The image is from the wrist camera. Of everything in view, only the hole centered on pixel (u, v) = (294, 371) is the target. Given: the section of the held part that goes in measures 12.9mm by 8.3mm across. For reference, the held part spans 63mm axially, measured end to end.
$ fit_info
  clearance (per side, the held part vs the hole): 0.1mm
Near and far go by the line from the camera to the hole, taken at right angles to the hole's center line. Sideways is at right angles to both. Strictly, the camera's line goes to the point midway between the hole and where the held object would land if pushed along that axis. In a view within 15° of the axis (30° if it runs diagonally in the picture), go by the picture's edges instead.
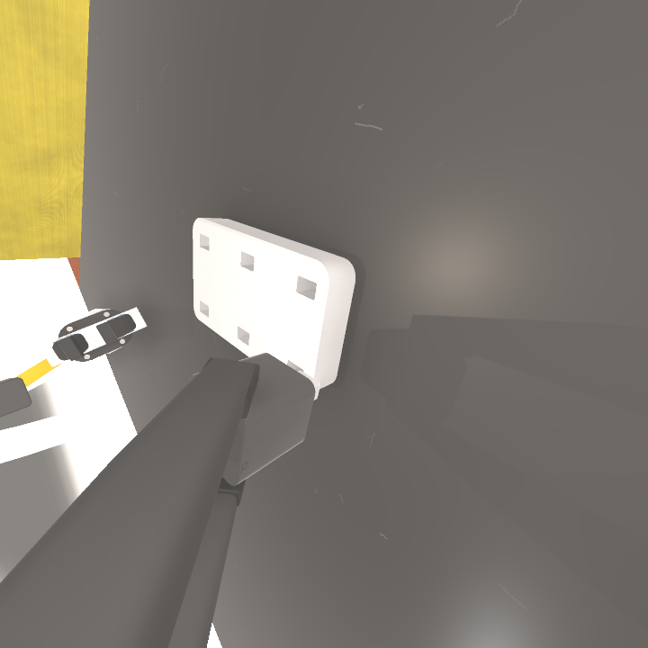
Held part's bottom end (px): [308, 384]
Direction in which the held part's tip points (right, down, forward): [0.62, -0.17, 0.77]
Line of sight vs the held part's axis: 46°
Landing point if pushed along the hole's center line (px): [331, 373]
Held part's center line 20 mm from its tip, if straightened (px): [273, 400]

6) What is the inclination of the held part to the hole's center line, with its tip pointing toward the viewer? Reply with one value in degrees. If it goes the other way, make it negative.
-6

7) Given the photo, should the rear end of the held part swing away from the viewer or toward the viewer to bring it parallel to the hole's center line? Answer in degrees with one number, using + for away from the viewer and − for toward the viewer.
6

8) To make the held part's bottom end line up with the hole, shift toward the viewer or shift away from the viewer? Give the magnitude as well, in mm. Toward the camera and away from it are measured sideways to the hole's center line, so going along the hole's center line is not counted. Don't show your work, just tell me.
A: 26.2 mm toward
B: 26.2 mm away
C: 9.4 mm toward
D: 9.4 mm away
B

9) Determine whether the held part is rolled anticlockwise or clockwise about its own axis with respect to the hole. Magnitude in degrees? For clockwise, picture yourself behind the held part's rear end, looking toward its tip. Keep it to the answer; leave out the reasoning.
1° clockwise
